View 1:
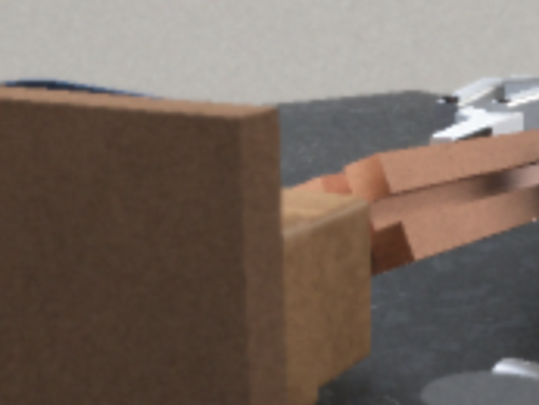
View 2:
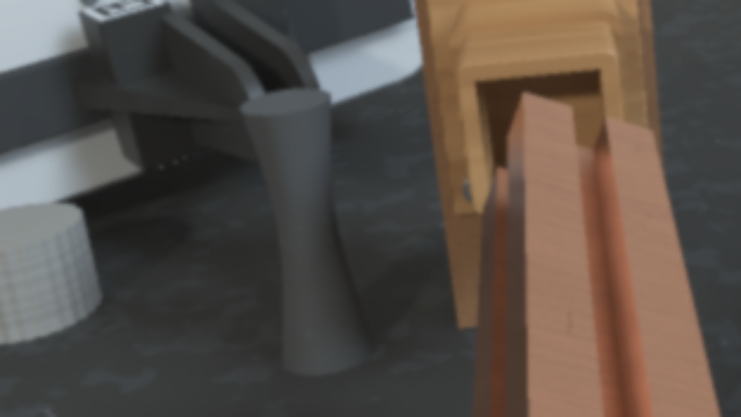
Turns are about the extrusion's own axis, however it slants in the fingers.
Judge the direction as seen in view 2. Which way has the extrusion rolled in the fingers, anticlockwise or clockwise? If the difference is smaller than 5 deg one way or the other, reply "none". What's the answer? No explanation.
clockwise
